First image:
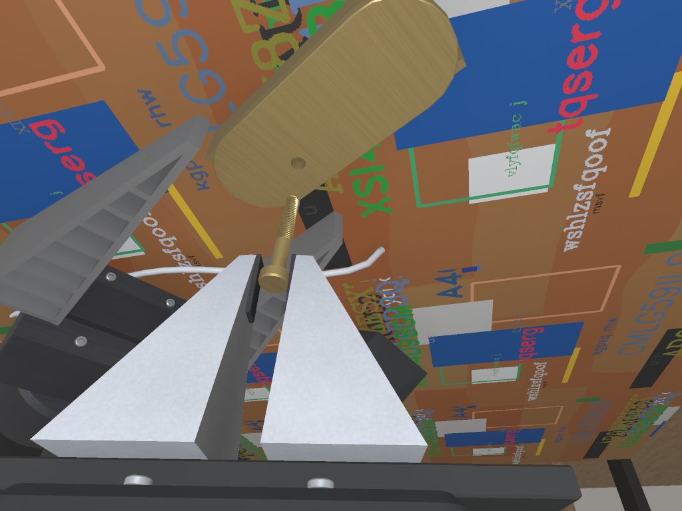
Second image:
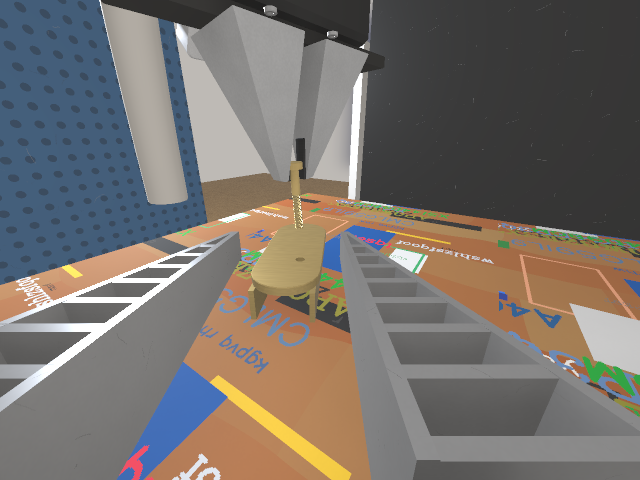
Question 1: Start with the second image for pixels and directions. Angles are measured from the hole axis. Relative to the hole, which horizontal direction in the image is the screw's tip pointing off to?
Right
